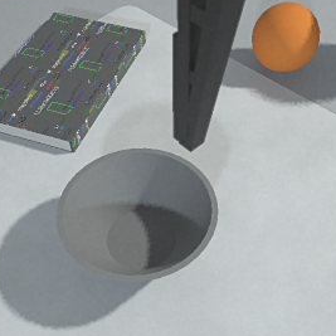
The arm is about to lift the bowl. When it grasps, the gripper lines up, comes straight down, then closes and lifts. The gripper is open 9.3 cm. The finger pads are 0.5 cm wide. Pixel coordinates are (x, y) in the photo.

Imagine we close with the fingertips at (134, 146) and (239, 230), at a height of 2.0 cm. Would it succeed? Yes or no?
No
